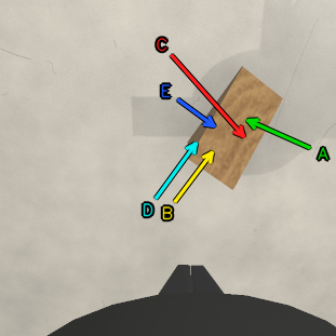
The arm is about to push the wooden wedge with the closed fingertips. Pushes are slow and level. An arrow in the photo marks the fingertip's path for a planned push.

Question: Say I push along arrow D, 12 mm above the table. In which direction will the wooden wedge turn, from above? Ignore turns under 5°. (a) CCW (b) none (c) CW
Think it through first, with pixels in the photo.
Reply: The push goes from (156, 197) to (195, 143).
In the photo, it goes mostly up.
The center of mass is at (228, 135).
The push's line passes left of the center of mass.
Pushing up, left of the center of mass, turns it clockwise.
Answer: c
